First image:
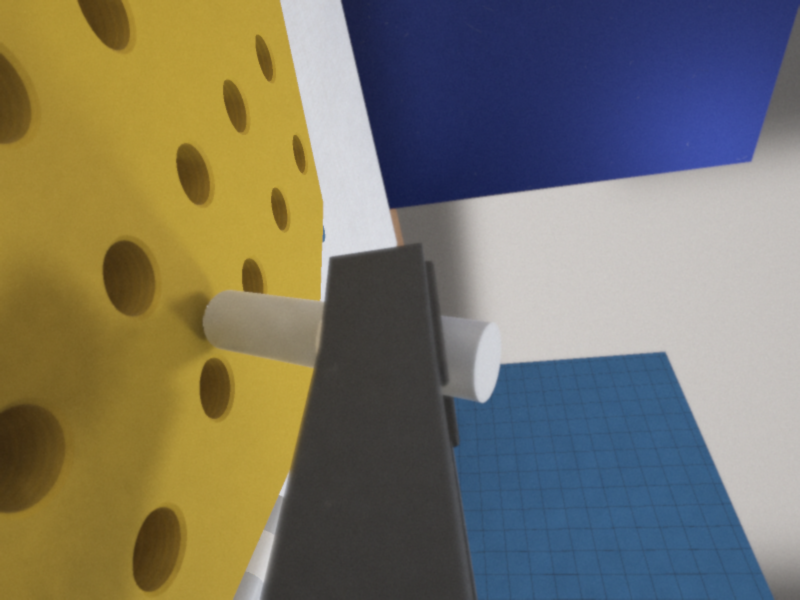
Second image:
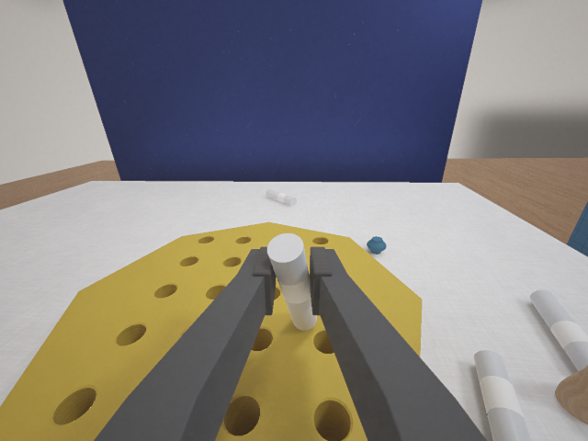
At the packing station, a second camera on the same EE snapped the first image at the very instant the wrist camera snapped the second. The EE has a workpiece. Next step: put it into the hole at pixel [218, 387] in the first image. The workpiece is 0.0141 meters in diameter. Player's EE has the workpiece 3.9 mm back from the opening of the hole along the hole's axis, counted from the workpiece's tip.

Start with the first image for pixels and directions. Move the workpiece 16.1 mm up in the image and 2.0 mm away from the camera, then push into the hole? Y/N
No. That move goes the wrong way. Tilt the workpiece's rear end 12° up in the image and 18° away from the camera, pivoting on its tip. Shift the workpiece 16.1 mm down in the image and 2.0 mm away from the camera. Then guide it straight in.
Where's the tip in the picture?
(224,319)
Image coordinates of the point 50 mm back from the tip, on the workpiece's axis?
(412,349)
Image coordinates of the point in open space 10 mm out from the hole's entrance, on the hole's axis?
(257,384)
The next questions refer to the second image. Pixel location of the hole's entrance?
(327,340)
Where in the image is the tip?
(304,318)
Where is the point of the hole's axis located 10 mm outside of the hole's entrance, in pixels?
(327,326)
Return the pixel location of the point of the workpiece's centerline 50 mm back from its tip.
(291,269)
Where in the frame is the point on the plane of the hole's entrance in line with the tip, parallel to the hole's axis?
(304,323)
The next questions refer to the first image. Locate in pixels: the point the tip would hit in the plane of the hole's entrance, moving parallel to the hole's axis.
(209,320)
